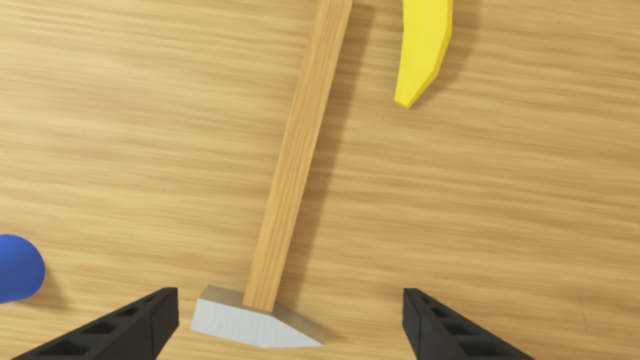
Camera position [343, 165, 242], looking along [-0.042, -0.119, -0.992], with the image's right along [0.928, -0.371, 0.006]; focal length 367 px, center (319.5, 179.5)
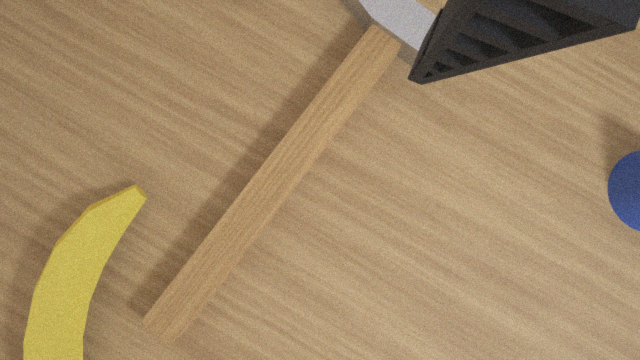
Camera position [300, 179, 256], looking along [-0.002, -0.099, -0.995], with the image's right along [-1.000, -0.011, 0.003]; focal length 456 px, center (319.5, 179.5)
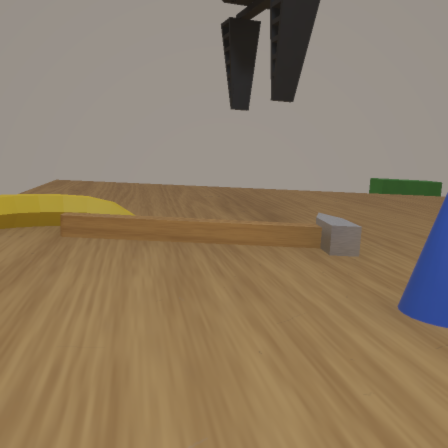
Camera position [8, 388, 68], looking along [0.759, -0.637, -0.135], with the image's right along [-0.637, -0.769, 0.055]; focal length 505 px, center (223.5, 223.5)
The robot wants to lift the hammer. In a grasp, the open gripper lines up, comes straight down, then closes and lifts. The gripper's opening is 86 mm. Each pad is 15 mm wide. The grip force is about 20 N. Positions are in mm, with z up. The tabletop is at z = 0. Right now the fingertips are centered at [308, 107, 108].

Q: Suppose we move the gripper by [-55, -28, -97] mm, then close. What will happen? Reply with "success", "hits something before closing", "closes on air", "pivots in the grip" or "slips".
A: success
